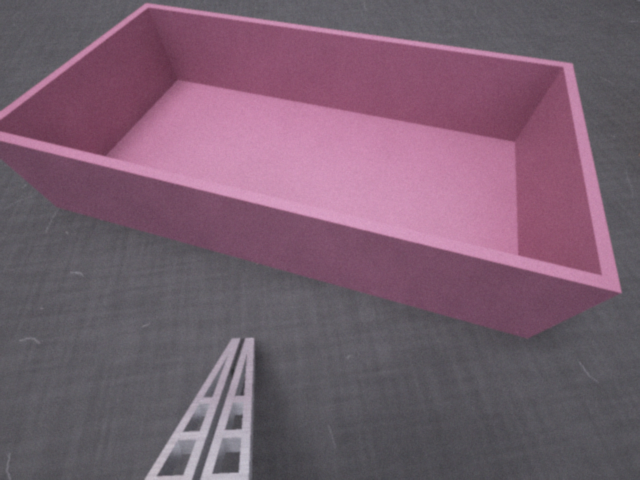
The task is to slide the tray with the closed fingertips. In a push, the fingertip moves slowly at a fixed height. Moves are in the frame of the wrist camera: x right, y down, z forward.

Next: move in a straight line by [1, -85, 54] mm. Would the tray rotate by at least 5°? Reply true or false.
true
